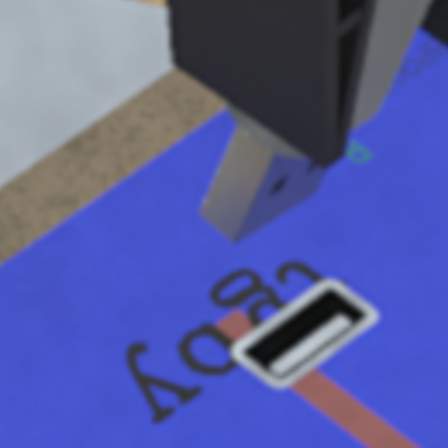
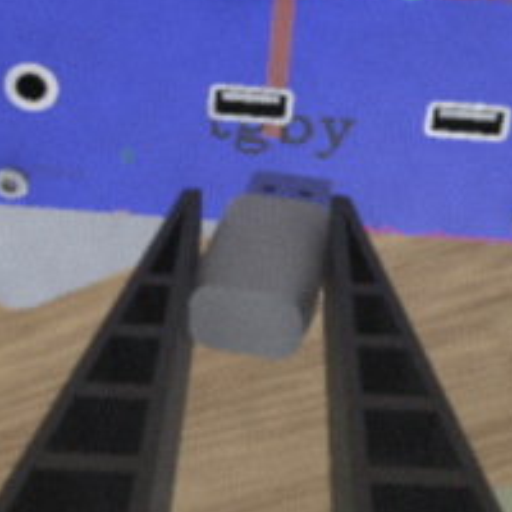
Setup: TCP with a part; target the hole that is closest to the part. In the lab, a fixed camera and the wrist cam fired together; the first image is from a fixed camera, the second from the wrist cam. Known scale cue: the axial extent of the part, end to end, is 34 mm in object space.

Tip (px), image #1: [257, 204]
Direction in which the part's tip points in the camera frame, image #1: [-0.26, 0.63, 0.73]
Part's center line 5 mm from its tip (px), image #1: [275, 164]
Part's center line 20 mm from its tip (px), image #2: [267, 258]
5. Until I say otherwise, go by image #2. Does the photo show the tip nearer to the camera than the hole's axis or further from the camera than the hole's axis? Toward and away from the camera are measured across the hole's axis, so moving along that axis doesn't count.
Further
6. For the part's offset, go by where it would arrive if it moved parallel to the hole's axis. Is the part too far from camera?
Yes
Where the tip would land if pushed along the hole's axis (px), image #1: [229, 358]
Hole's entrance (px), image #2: [250, 104]
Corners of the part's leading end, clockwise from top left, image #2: [254, 168], [333, 179], [331, 206], [253, 195]
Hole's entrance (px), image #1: [304, 333]
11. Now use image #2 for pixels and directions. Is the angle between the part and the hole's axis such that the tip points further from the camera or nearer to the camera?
Further
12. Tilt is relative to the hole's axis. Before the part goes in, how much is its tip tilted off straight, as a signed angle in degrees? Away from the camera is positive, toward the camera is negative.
+6°
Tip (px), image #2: [292, 187]
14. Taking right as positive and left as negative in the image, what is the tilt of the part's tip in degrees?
10°
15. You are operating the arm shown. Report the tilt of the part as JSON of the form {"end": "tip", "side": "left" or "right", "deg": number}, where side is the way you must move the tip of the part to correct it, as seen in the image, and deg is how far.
{"end": "tip", "side": "left", "deg": 10}
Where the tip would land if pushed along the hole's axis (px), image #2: [292, 120]
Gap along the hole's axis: 20.1 mm
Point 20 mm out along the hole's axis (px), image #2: [244, 168]
